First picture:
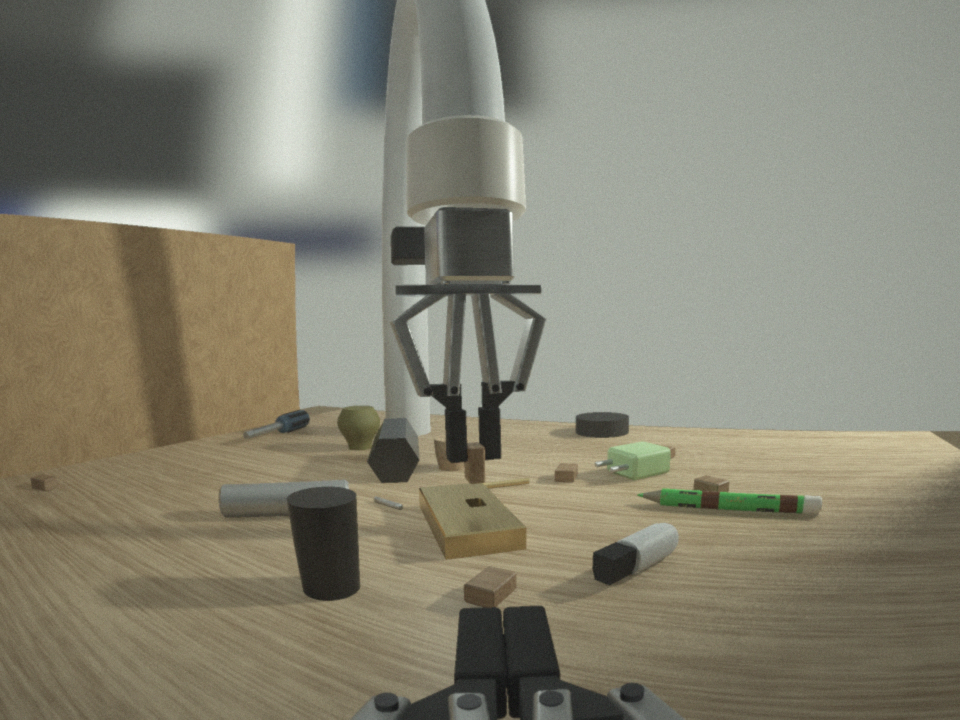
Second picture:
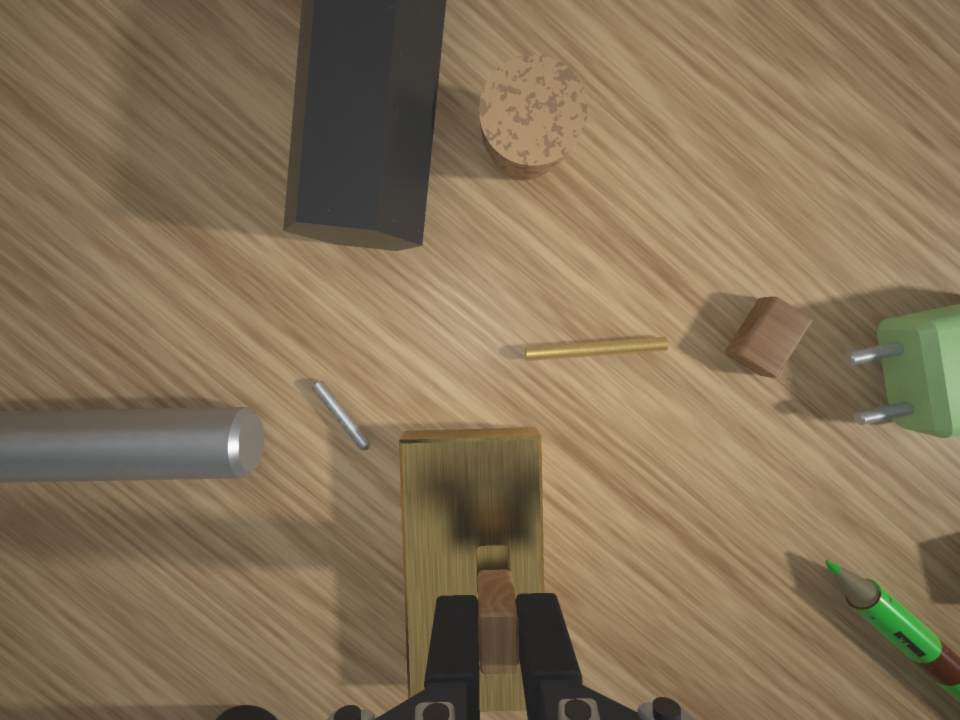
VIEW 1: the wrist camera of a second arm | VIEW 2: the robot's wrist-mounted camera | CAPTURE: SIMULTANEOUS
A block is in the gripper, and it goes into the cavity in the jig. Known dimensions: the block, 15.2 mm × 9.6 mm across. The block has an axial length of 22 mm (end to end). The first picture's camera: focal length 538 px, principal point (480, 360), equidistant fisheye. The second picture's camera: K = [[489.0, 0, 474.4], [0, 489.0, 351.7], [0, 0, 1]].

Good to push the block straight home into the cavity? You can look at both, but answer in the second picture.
Yes. It's lined up and straight, so guide it straight in.
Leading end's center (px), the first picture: (474, 480)
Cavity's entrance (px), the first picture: (475, 502)
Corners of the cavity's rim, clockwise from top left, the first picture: (463, 499), (480, 497), (487, 505), (470, 507)
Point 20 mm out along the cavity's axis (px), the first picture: (474, 470)
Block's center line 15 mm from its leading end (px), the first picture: (474, 455)
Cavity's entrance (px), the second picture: (493, 570)
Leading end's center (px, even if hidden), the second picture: (495, 594)
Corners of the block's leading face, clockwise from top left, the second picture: (479, 571), (509, 570), (510, 618), (481, 619)
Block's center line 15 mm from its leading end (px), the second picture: (497, 627)
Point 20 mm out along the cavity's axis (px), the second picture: (496, 608)
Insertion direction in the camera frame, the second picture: [0.00, -0.06, 1.00]
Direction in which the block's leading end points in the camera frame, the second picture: [0.00, -0.06, 1.00]
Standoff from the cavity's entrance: 13.8 mm
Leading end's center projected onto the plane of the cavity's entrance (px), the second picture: (493, 570)
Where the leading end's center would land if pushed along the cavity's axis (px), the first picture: (475, 502)
